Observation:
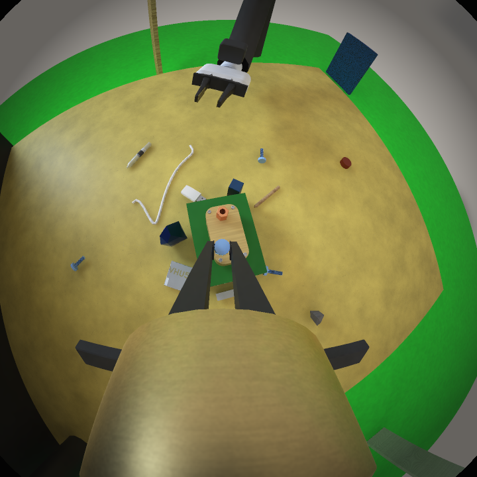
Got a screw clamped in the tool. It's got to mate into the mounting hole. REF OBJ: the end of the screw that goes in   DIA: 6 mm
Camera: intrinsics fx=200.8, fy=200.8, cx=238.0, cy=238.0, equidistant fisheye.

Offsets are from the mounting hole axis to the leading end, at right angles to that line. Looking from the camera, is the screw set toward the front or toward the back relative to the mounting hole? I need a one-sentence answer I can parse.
It is set toward the front.
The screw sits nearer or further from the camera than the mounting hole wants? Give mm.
Nearer, 45.1 mm.
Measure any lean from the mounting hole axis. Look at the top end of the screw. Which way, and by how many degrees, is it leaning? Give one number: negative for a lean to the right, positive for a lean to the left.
-6.1°
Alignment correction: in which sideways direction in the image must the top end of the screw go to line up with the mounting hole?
Left
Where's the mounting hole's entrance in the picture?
[222, 211]
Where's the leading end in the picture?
[217, 251]
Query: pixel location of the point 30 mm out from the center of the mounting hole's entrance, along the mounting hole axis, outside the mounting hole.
[224, 199]
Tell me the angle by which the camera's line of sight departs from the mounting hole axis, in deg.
22.0 degrees
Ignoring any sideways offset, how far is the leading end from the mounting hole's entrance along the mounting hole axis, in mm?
Unclear at this size: probably 0 to 13 mm. A closer look would settle it.
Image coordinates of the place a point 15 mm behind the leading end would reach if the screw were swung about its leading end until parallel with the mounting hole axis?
[218, 248]
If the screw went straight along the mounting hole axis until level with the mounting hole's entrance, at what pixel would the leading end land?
[217, 252]
